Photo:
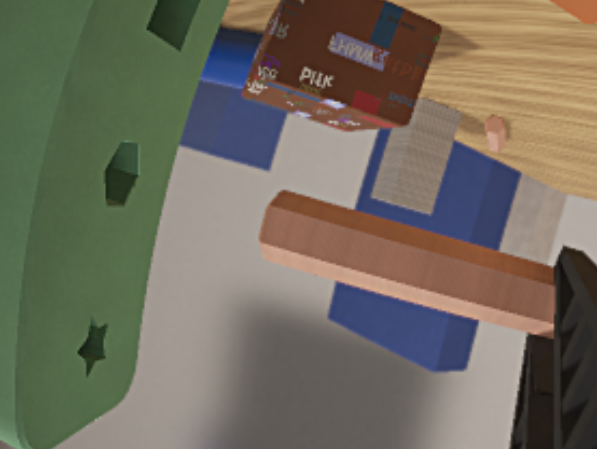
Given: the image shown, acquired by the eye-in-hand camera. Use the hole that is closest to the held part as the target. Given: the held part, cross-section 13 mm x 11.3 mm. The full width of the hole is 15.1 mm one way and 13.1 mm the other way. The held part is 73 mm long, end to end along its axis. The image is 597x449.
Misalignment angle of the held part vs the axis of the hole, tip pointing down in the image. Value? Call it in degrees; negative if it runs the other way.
0
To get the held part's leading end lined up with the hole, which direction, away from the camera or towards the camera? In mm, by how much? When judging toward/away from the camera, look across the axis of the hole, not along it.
11.3 mm away
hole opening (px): [123, 173]
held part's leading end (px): [269, 223]
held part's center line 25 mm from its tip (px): [397, 260]
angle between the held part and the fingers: 90 degrees
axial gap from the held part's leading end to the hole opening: 40.9 mm
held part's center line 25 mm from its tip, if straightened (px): [397, 260]
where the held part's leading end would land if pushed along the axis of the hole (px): [96, 169]
